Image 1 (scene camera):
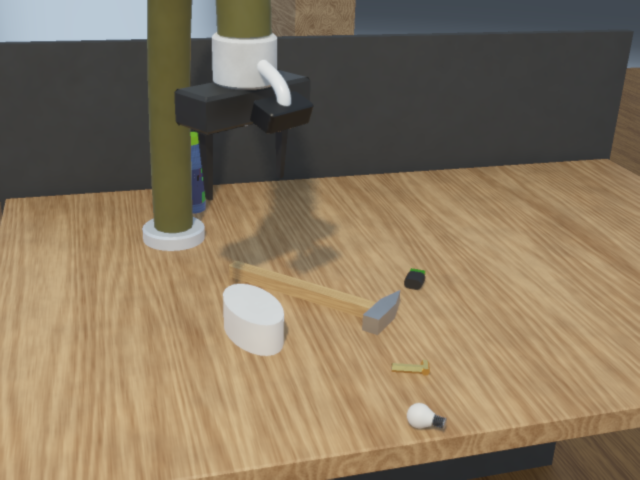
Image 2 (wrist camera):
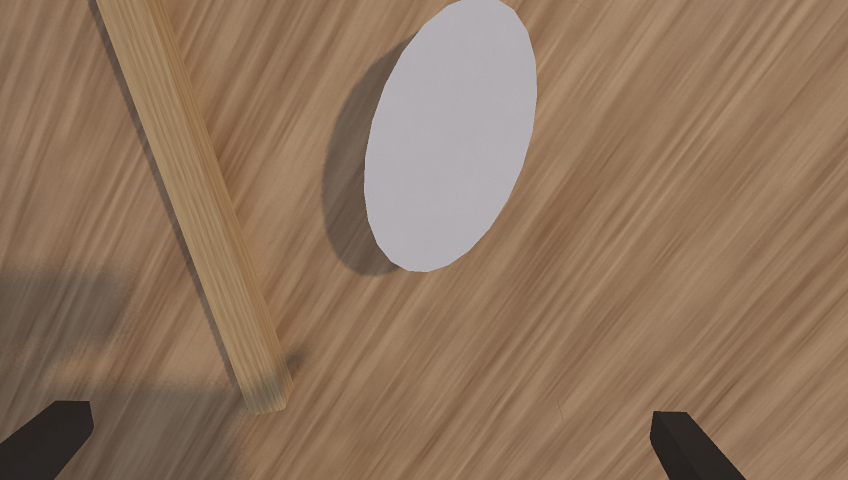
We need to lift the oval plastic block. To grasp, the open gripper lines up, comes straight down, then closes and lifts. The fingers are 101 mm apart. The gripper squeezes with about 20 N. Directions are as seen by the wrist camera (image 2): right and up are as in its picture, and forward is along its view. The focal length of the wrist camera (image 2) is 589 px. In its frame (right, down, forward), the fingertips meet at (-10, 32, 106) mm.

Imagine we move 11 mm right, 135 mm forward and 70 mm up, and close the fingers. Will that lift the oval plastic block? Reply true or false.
true
